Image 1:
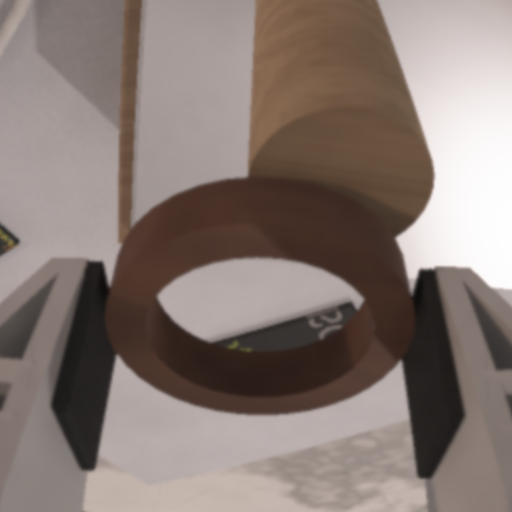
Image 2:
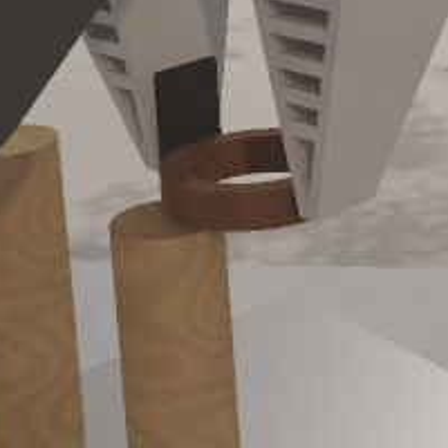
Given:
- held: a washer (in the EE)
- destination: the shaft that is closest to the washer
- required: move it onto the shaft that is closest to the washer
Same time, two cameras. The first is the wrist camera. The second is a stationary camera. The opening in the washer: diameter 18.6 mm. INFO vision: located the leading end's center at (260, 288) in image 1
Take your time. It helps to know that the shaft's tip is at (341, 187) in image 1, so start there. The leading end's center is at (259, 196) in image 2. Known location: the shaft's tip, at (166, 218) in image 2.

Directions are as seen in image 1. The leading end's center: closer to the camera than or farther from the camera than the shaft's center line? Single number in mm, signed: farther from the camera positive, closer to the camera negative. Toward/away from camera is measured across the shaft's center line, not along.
10.0
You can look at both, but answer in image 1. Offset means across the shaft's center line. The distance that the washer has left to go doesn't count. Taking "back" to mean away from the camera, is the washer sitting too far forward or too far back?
too far back
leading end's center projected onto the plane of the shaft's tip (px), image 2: (260, 204)
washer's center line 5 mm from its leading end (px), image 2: (257, 160)
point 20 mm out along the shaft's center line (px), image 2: (155, 71)
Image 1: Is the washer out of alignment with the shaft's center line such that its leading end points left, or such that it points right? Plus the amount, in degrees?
0°
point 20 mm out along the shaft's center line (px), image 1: (368, 417)
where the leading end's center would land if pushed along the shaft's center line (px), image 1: (260, 279)
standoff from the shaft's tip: 1.0 mm
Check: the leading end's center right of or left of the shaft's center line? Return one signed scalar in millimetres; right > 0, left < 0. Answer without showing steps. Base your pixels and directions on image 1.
-7.0
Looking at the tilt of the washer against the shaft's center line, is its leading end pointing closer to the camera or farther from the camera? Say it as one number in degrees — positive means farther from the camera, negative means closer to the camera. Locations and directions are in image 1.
0
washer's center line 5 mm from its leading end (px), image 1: (259, 334)
